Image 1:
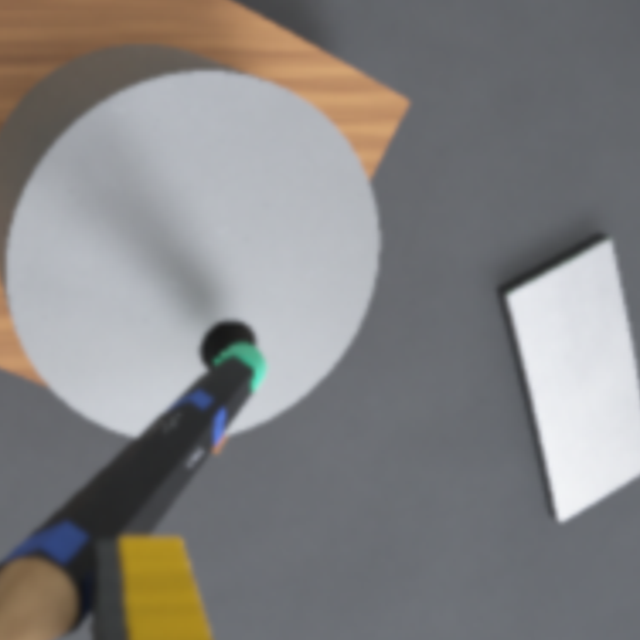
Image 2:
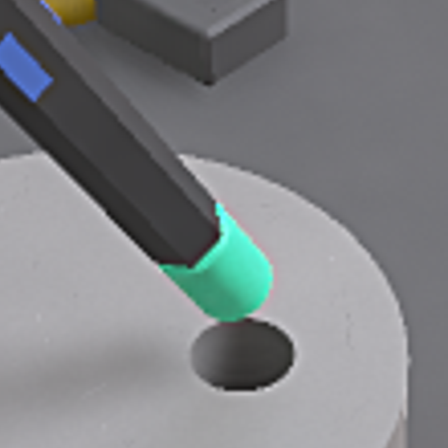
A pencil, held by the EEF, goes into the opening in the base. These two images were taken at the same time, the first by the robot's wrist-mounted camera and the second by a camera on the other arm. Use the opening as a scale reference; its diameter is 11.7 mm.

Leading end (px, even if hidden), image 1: (243, 366)
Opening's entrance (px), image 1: (228, 347)
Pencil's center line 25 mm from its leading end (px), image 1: (221, 392)
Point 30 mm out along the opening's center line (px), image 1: (280, 412)
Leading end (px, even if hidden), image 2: (237, 287)
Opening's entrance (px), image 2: (242, 354)
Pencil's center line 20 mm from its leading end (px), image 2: (156, 200)
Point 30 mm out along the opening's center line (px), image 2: (230, 132)
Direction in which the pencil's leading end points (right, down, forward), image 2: [0.33, 0.30, 0.90]
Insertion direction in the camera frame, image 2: [-0.01, 0.65, 0.76]
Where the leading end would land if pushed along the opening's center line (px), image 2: (241, 353)
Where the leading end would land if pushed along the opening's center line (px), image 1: (228, 347)
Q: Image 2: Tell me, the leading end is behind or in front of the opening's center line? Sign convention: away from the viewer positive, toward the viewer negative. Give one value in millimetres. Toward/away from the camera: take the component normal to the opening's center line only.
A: +0.1
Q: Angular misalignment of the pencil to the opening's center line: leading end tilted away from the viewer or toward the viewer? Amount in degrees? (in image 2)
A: Away, 20°
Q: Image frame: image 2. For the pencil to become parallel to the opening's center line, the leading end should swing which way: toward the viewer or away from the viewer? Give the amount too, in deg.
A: Toward, 20°
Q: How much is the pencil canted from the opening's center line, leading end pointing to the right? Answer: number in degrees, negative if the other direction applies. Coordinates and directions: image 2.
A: +21
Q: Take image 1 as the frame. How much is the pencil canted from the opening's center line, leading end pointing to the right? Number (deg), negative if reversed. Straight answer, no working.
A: +26
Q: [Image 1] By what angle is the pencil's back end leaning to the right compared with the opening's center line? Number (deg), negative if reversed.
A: -26
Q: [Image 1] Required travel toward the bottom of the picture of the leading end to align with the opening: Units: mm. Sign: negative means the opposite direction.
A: +0.1
